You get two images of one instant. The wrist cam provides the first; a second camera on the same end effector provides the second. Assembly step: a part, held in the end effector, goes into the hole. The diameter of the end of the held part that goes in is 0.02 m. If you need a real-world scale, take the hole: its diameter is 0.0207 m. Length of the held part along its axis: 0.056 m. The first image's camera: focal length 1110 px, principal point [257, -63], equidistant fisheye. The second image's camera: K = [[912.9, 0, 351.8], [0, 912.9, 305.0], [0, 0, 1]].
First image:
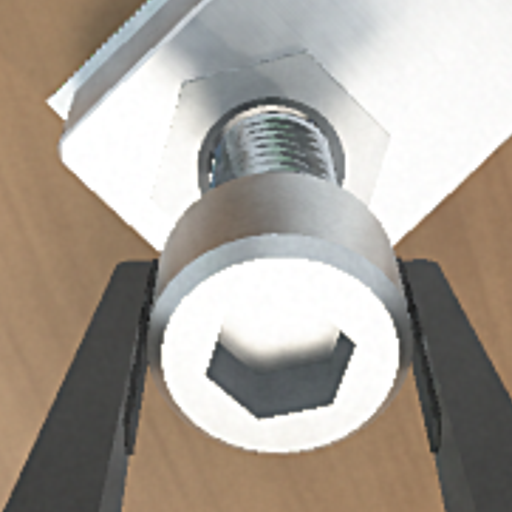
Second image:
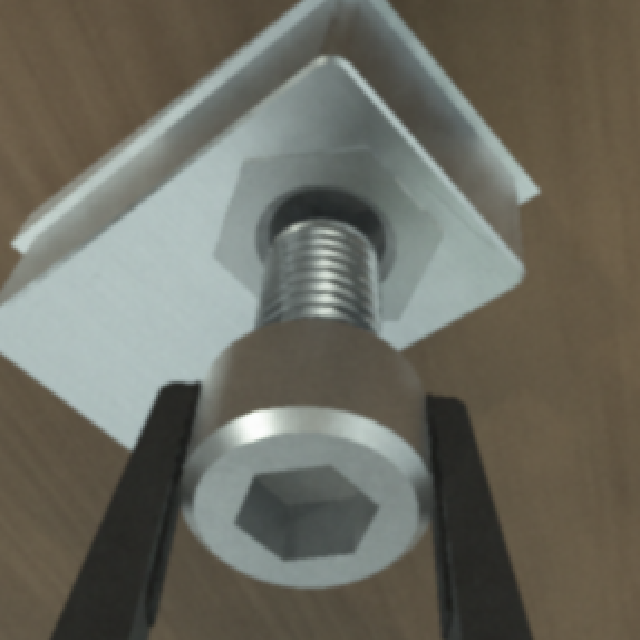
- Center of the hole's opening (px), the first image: [271, 169]
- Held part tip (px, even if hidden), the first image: [273, 166]
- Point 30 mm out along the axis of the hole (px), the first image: [290, 241]
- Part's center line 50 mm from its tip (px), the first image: [279, 333]
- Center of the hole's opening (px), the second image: [325, 246]
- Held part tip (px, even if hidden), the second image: [322, 266]
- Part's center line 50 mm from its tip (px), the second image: [308, 479]
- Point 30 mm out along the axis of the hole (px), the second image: [302, 363]
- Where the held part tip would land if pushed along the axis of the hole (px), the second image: [324, 254]
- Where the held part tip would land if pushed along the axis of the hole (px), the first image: [271, 159]
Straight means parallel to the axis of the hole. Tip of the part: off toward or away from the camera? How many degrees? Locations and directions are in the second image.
Away, 5°
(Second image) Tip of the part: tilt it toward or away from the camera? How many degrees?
Toward, 5°
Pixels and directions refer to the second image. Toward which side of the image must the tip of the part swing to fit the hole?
Right
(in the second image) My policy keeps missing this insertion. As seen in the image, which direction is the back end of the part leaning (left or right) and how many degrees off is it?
Right, 4 degrees
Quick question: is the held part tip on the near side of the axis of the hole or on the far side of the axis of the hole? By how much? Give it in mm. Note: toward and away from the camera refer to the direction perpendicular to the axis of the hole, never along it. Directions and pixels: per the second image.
Far side, 1.8 mm
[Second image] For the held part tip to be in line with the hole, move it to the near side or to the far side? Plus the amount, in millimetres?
Near side, 1.8 mm
